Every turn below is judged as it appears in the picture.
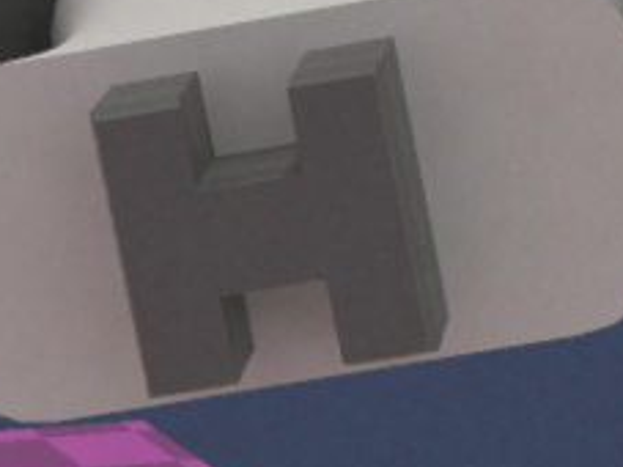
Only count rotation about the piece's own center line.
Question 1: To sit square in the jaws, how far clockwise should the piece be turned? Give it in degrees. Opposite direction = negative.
16
